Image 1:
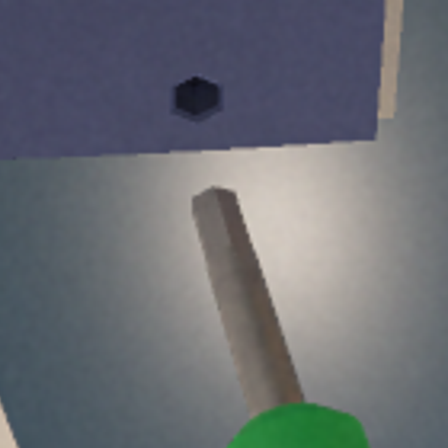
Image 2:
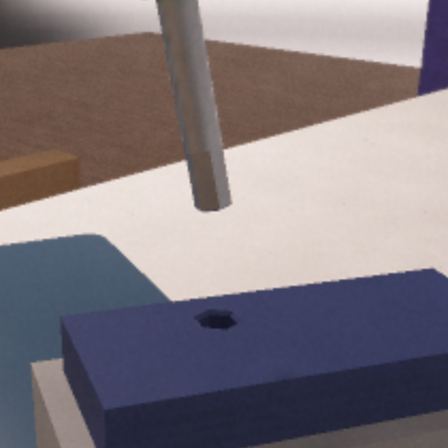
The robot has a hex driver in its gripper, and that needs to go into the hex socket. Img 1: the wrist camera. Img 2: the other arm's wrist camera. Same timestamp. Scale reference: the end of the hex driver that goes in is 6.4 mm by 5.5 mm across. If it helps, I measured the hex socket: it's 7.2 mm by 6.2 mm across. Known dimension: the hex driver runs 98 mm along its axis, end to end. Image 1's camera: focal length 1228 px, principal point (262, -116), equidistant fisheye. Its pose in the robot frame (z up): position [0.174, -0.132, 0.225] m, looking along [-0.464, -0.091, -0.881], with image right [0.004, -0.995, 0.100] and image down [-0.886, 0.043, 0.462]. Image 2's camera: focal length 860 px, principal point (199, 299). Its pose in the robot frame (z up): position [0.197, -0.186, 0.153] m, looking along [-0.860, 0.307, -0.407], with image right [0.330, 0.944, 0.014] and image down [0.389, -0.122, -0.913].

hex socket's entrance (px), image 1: (196, 99)
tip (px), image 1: (212, 200)
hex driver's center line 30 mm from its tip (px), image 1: (274, 396)
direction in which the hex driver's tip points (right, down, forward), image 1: [-0.25, -0.56, 0.79]
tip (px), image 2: (213, 207)
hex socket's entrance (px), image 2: (217, 319)
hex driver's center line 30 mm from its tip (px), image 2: (180, 21)
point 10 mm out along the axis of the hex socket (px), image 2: (219, 266)
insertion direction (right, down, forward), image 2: [-0.01, 0.91, 0.41]
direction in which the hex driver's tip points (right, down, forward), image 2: [0.18, 0.93, 0.33]
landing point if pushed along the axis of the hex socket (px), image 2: (211, 317)
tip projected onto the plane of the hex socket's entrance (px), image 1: (202, 103)

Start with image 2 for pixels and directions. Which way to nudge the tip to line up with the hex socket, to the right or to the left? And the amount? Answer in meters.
right, 0.0011 m

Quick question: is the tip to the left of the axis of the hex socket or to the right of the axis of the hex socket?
left

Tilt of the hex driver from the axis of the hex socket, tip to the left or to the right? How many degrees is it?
right, 11 degrees

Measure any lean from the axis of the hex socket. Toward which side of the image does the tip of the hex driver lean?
Right

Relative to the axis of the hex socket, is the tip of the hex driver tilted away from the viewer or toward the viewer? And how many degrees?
toward, 4 degrees

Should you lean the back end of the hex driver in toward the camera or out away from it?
toward
